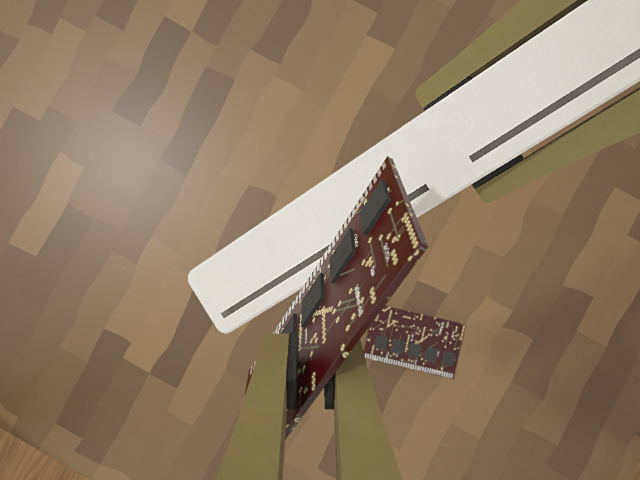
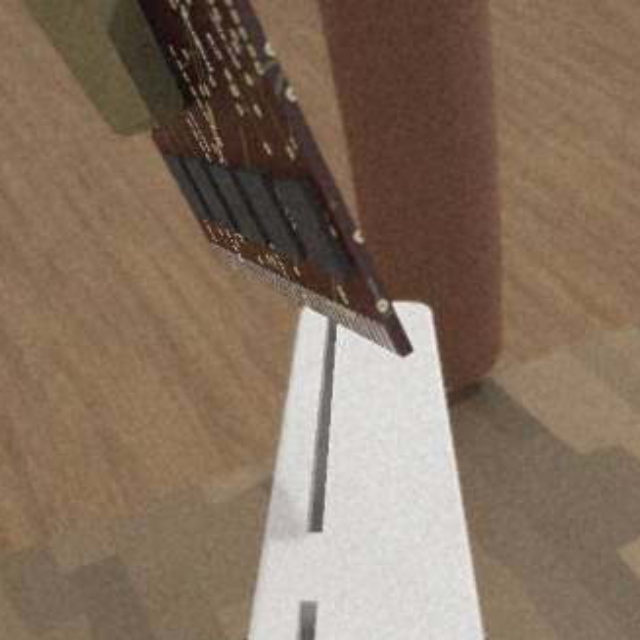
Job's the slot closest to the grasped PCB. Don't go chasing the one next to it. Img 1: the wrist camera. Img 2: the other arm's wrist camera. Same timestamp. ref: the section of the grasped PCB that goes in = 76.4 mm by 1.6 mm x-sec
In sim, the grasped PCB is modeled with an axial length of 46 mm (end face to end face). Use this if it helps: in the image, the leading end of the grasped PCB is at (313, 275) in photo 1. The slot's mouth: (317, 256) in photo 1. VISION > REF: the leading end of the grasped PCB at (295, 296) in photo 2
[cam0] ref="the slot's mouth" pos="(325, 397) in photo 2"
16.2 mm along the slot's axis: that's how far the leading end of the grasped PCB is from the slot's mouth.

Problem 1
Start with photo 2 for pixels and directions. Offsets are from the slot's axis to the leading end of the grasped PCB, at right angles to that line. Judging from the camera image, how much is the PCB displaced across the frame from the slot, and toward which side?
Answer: 4.0 mm toward the left

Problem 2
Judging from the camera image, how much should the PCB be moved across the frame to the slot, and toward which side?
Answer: 4.0 mm toward the right

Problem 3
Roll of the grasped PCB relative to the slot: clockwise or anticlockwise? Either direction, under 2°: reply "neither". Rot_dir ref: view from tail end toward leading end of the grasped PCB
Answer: anticlockwise

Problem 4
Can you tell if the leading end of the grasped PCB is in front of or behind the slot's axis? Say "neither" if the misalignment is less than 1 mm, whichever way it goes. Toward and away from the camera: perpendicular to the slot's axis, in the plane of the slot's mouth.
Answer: in front

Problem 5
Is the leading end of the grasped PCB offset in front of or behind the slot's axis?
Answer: in front

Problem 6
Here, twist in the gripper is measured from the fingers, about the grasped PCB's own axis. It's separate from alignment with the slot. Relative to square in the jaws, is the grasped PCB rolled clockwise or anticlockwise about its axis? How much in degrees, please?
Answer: 28° clockwise

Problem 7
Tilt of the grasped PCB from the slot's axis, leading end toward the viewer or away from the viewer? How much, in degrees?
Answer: 1° away

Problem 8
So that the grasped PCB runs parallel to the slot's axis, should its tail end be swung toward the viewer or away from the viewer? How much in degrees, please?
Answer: 1° away
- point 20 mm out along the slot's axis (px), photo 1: (296, 268)
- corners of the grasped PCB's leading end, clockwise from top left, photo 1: (383, 161), (389, 164), (256, 368), (251, 366)
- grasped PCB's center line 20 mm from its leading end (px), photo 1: (312, 319)
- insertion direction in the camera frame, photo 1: [0.27, -0.14, 0.95]
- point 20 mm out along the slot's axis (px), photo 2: (322, 266)
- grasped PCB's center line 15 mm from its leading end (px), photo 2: (245, 200)
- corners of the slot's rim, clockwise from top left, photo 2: (327, 312), (338, 312), (323, 527), (306, 527)
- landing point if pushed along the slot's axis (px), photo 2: (298, 401)
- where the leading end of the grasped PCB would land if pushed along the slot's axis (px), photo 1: (328, 264)

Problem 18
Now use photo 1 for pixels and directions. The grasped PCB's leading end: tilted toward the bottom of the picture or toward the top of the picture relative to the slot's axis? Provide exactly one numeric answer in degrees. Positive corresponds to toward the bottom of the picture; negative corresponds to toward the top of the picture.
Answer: -19

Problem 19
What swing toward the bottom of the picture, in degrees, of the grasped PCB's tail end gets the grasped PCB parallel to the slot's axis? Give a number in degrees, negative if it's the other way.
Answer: -19
